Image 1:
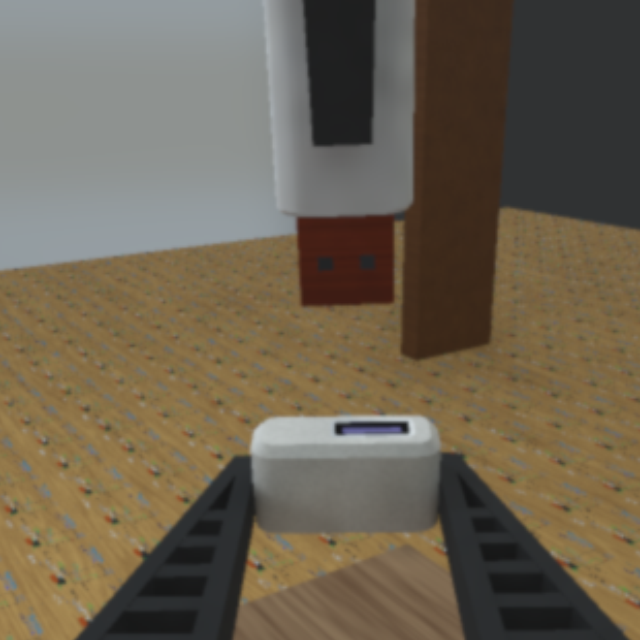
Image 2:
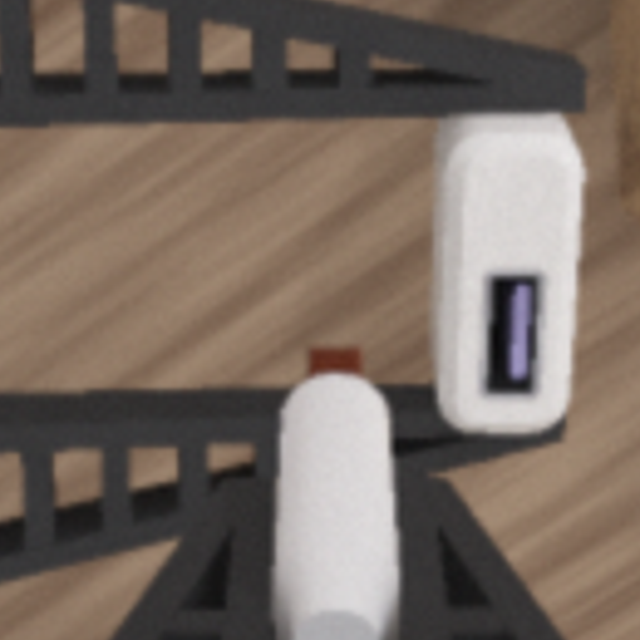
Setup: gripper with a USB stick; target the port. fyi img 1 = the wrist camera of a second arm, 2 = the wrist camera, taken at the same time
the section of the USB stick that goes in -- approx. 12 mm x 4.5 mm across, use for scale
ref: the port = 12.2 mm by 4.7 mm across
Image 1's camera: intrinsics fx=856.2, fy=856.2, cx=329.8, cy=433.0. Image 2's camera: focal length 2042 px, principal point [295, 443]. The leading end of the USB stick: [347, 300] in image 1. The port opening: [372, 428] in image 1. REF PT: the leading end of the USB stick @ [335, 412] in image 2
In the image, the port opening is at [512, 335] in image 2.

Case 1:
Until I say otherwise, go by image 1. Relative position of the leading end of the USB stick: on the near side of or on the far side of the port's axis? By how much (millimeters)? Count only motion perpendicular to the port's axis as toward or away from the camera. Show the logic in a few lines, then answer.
Image 1: leading end at [347, 300], port at [372, 428]
Image 2: leading end at [335, 412], port at [512, 335]
Let g be the gap along the axis, d the offset away from image 1's camera, and s the offset to the right in image 1
s ≈ -3.6 mm
In image 1 it looks 16.7 mm out along the axis: 0.89 g + 0.46 d + 0.01 s = 16.7
In image 2 it looks -16.0 mm across the axis (right is positive): 0.95 d - 0.3 s = -16.0
Solving: g = 28.1 mm, d = -18.0 mm
So: 18.0 mm to the near side
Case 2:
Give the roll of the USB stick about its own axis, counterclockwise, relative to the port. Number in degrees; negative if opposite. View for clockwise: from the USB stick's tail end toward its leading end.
1
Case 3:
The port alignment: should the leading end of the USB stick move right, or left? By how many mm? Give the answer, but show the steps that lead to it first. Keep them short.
Leading end at [347, 300], port at [372, 428]
Gap along the axis ≈ 28.2 mm
Pushed straight in, it lands at [349, 484]
Its miss has a component of 23.0 px left
Scale that way ≈ 6.45 px/mm
Offset = 23.0 / 6.45 = 3.6 mm
So: 3.6 mm right
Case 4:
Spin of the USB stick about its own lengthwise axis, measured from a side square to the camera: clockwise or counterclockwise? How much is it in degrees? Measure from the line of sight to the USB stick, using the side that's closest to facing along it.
1 degree counterclockwise
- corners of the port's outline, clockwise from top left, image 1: [334, 422], [408, 421], [410, 434], [334, 435]
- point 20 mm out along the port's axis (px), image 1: [372, 312]
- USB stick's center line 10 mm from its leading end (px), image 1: [345, 224]
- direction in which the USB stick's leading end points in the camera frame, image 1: [0.04, 0.88, 0.48]
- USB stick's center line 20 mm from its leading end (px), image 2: [335, 514]
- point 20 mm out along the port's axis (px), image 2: [534, 417]
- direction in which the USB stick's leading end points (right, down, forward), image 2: [0.02, -0.40, 0.92]
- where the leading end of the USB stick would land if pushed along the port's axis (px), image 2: [330, 296]
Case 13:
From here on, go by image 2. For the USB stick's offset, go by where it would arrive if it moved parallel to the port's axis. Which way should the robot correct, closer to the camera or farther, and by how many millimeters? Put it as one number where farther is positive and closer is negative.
+7.0 mm
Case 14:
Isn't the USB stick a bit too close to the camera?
Yes
